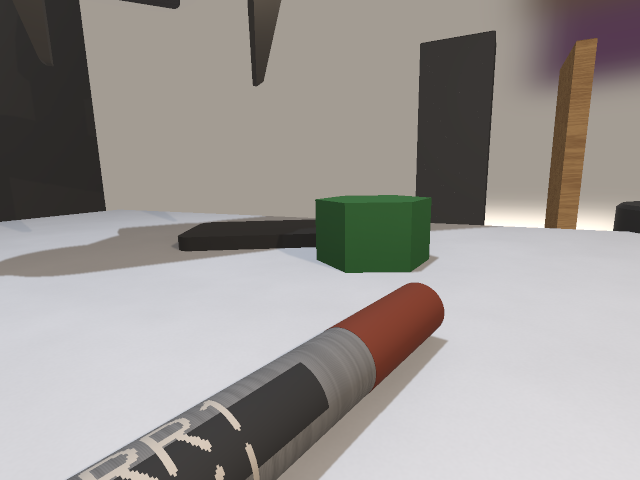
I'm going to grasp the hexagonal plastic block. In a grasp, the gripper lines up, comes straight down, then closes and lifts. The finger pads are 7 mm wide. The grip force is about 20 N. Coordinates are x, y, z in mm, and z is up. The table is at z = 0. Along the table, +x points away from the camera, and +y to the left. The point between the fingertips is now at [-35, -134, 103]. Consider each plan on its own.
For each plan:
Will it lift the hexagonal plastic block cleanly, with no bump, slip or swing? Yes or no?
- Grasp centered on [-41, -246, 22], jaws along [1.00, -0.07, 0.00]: Yes
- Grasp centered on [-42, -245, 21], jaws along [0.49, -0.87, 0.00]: Yes
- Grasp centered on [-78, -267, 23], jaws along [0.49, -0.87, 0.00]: No
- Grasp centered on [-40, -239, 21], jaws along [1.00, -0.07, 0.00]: Yes
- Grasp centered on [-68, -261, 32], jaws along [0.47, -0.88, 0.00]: No
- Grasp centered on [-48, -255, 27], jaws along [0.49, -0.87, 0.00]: Yes
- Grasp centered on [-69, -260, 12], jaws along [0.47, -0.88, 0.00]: No
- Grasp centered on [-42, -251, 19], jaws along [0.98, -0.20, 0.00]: Yes
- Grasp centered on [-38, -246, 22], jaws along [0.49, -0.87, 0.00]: Yes
